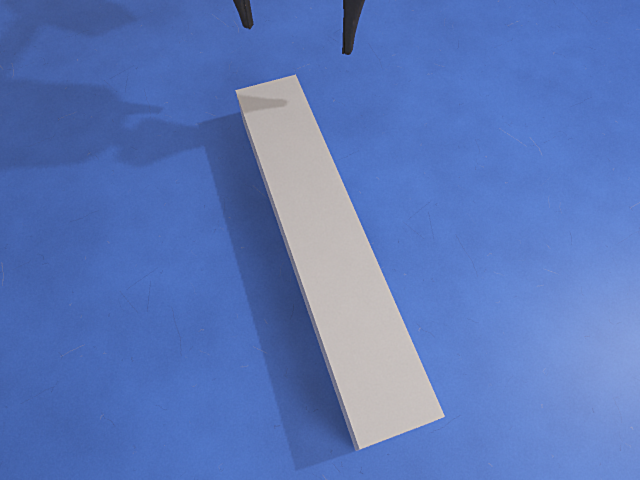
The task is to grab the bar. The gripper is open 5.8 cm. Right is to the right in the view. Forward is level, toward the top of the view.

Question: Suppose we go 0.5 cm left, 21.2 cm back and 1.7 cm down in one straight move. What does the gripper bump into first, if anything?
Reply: Nothing
